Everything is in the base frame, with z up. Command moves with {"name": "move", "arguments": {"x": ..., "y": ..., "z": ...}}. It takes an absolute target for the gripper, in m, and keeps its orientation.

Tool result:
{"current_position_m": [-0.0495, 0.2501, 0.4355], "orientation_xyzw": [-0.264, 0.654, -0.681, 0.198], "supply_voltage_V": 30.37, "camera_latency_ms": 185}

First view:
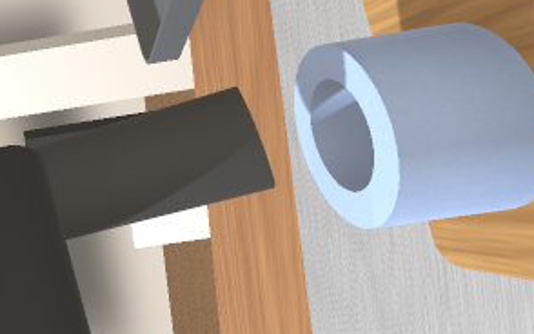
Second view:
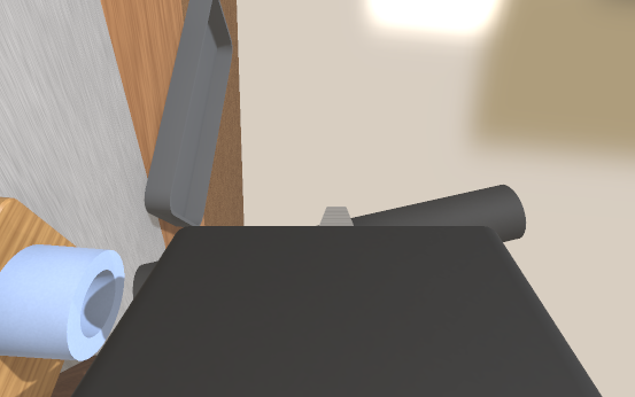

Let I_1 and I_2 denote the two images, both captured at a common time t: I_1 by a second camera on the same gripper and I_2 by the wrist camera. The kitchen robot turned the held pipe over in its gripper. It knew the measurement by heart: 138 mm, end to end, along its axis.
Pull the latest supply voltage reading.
30.37 V
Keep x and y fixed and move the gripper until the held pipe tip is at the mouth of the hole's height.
{"name": "move", "arguments": {"x": -0.0495, "y": 0.2501, "z": 0.4216}}
